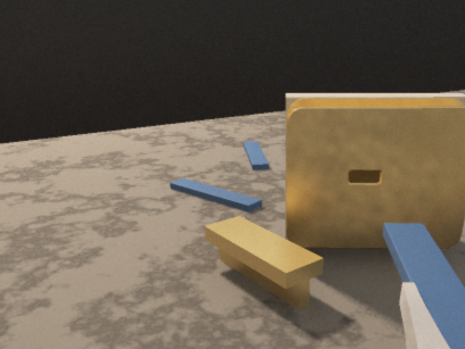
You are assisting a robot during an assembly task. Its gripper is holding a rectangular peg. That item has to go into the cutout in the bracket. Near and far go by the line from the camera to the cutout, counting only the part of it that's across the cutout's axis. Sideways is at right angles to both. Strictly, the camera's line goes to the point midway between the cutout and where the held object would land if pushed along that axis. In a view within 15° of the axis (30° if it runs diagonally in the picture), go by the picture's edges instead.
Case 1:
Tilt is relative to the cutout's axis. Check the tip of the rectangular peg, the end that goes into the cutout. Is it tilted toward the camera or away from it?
Away from it

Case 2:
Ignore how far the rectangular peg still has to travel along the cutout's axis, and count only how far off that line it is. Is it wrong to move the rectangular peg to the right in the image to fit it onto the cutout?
Yes

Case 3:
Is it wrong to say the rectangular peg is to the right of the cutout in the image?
No

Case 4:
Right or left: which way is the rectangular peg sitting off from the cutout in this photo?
right

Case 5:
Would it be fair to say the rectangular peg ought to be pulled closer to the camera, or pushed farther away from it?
pushed

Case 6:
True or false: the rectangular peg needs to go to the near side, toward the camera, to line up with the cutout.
False

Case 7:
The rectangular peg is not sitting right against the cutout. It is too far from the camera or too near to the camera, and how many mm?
Too near to the camera, by 2.1 mm.
